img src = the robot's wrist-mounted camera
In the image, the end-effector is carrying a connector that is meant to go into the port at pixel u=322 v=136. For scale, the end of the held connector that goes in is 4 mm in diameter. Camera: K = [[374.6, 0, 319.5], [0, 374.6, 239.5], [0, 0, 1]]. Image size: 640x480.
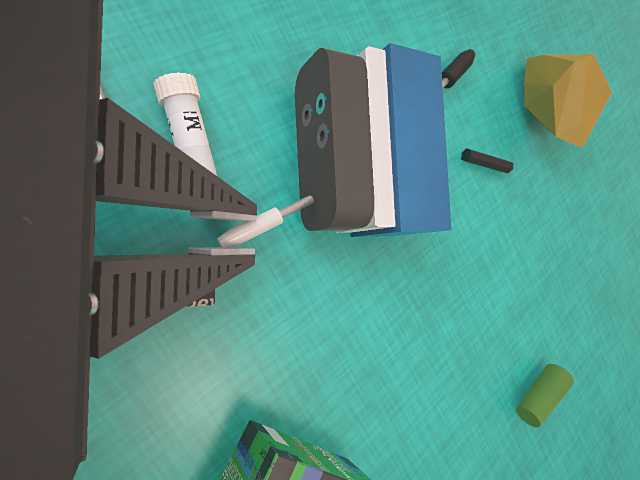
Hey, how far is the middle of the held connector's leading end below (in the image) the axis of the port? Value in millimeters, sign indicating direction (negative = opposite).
27.4

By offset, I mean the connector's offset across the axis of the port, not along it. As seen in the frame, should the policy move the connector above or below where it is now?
Above

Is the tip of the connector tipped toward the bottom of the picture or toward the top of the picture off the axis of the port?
Up

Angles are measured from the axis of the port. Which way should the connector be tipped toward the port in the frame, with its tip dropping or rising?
dropping

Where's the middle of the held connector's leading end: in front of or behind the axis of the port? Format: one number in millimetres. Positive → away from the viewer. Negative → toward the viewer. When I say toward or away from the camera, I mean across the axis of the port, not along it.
2.3

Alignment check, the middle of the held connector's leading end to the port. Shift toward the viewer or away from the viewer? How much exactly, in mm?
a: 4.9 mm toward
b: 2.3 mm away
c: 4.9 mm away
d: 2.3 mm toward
d
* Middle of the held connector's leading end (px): [312, 198]
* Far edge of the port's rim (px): [319, 136]
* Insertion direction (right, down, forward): [0.89, -0.03, 0.46]
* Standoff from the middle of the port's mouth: 1.8 mm
